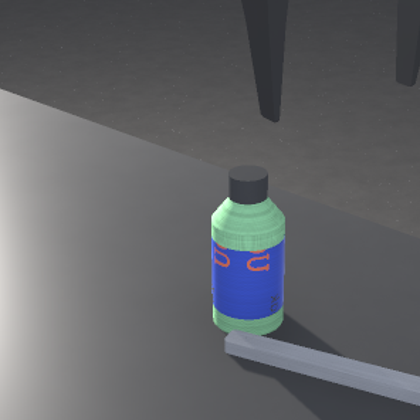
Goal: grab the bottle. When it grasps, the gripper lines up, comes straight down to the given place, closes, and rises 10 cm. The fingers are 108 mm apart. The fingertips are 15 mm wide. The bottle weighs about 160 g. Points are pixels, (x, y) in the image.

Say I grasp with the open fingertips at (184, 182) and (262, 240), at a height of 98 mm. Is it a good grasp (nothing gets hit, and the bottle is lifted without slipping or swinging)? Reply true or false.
false
